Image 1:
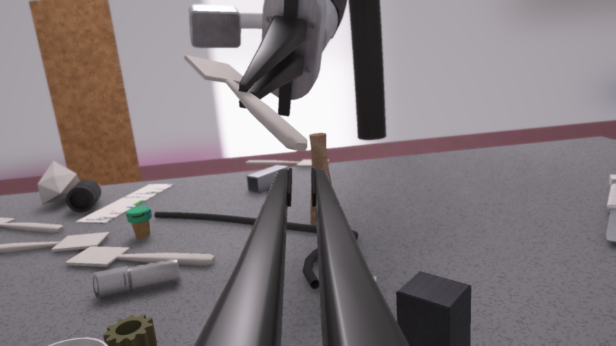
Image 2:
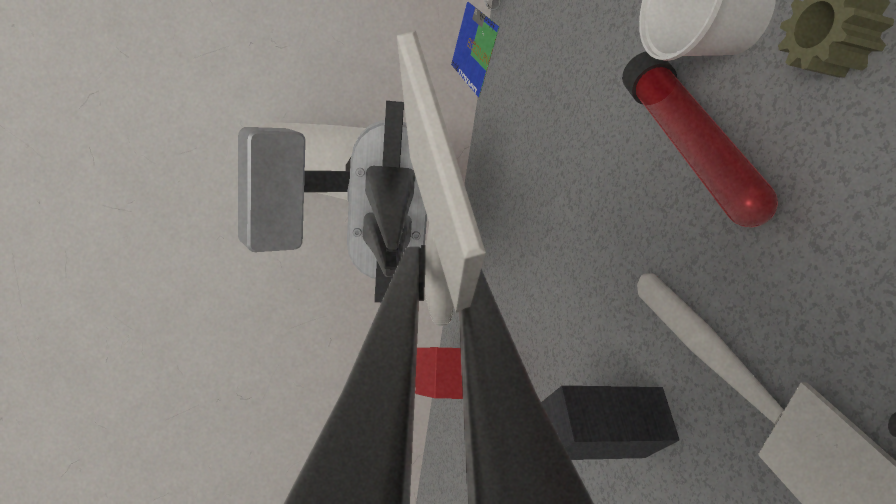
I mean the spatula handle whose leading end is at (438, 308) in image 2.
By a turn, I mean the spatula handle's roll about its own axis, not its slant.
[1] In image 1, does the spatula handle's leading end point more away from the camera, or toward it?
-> Toward
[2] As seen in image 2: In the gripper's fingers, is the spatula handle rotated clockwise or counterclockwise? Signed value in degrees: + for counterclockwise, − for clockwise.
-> 16
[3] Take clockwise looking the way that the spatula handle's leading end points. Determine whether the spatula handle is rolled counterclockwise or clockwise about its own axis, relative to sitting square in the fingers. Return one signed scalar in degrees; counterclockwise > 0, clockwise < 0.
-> 16
